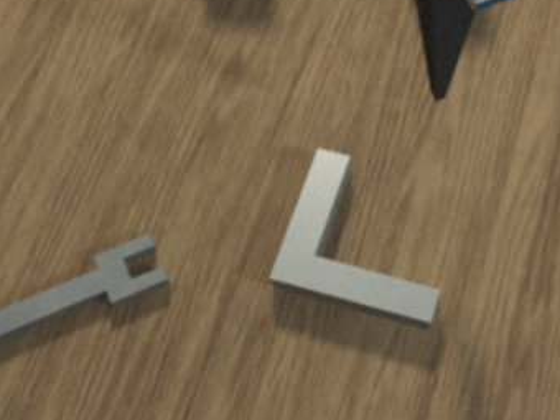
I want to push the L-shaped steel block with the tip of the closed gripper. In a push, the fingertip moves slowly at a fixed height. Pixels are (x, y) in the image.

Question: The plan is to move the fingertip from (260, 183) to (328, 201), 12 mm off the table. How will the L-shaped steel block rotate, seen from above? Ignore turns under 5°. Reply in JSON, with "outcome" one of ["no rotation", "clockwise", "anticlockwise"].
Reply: {"outcome": "clockwise"}
